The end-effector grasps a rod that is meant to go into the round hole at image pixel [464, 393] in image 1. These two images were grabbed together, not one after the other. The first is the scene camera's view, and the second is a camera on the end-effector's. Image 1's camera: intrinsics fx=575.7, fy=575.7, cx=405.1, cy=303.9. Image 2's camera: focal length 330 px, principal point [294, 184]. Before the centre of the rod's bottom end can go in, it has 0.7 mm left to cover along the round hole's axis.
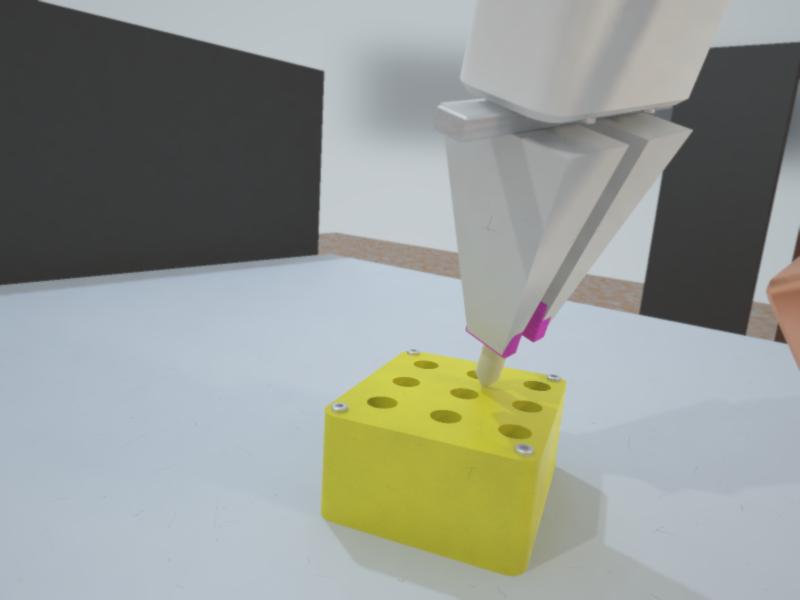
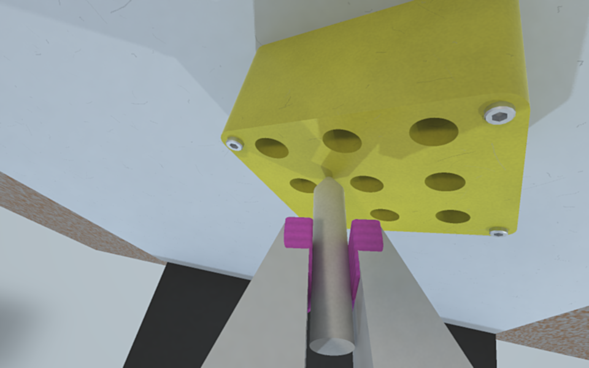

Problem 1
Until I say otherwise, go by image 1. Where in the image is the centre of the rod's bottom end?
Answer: [484, 384]
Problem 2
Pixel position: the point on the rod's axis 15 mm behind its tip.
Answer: [493, 355]
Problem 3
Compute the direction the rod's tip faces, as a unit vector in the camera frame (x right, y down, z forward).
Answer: [-0.16, 0.82, 0.56]
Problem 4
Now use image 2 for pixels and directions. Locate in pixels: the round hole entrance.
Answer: [366, 184]
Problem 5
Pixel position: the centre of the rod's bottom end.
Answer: [328, 179]
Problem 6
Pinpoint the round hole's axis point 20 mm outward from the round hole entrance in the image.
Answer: [357, 240]
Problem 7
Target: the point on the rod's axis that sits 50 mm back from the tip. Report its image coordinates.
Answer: [331, 324]
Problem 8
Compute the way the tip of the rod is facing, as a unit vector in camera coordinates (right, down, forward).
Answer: [0.06, -0.69, 0.73]
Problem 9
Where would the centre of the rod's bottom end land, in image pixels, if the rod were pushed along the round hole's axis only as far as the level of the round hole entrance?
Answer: [329, 178]
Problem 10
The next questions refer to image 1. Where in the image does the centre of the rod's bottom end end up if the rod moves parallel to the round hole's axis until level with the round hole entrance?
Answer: [484, 386]
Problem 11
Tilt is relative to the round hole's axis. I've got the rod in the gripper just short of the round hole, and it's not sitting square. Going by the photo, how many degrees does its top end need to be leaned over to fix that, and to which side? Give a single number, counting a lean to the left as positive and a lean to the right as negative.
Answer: 8°
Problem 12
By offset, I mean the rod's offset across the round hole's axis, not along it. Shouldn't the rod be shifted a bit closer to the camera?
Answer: Yes
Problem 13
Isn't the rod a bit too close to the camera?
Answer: No
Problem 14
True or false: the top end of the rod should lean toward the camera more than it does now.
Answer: False
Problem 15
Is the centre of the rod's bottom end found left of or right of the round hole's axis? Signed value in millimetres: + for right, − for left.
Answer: +7.3
